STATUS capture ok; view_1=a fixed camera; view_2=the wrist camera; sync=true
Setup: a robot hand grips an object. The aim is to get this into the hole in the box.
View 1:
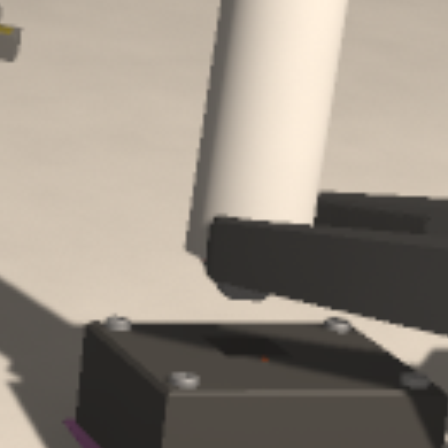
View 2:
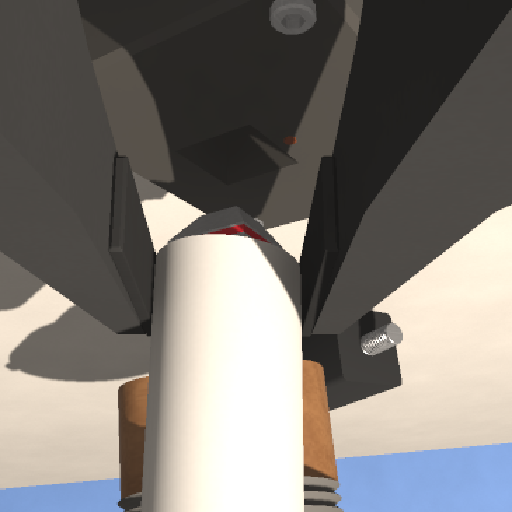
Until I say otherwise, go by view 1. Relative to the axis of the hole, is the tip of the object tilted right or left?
left
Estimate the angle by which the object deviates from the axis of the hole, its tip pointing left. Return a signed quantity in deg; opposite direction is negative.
+2
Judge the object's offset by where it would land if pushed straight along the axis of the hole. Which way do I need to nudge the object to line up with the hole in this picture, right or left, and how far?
Right, 2.5 mm
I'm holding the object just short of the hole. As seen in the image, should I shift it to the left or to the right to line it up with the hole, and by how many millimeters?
To the right, 2.5 mm
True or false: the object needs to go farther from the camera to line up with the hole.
False
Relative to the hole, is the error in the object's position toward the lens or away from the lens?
Away from the lens
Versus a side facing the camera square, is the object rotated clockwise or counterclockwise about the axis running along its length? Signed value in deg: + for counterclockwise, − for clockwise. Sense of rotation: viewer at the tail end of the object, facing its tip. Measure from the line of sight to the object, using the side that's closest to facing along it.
+21
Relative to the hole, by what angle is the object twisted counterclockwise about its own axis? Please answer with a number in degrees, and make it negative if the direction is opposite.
-3
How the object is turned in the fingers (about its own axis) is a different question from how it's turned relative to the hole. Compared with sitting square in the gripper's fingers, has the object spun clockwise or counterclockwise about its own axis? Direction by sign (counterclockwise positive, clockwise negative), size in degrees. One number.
+32
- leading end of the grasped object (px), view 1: (239, 295)
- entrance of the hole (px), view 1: (246, 346)
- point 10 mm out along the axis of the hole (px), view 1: (251, 300)
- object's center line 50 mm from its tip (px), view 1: (274, 64)
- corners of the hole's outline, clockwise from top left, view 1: (200, 335), (266, 336), (293, 356), (225, 356)
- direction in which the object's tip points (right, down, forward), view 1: [-0.12, 0.97, 0.21]
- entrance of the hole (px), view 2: (237, 157)
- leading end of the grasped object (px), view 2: (230, 219)
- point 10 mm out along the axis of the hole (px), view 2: (237, 210)
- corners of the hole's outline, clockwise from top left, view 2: (174, 151), (249, 124), (298, 162), (227, 185)
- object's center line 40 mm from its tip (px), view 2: (225, 458)
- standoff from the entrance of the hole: 10.3 mm
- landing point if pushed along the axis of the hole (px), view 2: (230, 165)
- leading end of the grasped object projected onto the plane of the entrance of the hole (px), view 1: (234, 342)
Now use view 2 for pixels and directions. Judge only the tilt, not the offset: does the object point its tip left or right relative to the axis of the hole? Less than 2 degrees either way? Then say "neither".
neither
